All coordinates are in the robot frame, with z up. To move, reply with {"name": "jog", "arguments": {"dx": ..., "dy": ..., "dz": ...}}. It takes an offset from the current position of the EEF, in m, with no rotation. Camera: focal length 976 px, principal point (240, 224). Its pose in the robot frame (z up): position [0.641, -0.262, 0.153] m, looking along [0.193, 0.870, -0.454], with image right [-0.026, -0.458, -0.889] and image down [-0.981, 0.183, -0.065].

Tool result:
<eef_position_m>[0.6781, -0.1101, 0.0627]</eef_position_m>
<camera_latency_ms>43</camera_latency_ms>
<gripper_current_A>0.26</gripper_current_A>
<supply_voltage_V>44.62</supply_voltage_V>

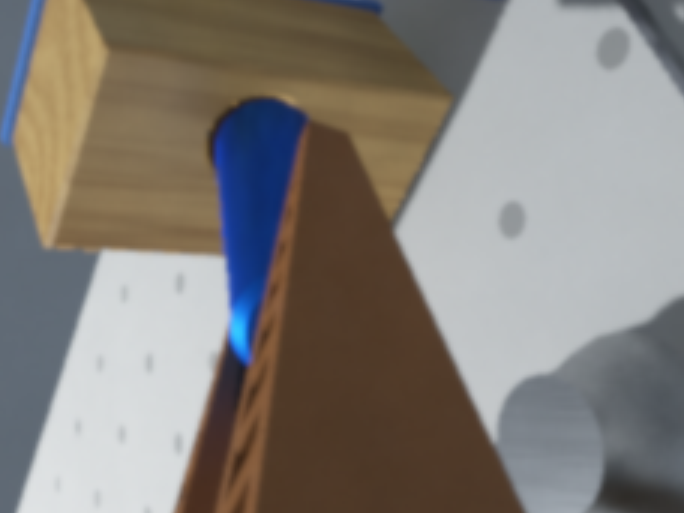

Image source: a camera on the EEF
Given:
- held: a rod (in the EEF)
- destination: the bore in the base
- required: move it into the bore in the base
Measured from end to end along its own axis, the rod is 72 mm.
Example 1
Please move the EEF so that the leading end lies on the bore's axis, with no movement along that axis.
{"name": "jog", "arguments": {"dx": -0.0036, "dy": 0.0040, "dz": -0.0032}}
